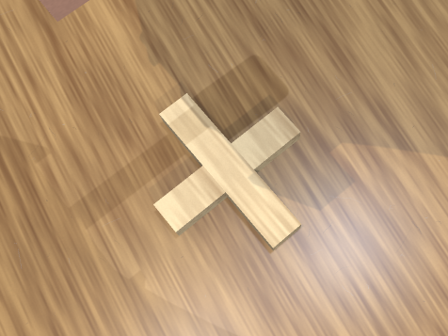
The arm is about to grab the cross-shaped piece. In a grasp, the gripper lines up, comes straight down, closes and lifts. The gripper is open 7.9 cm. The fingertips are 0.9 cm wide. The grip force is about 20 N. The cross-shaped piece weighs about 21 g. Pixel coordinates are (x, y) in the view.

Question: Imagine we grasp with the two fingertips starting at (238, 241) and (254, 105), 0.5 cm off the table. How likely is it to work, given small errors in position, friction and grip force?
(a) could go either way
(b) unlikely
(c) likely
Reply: c
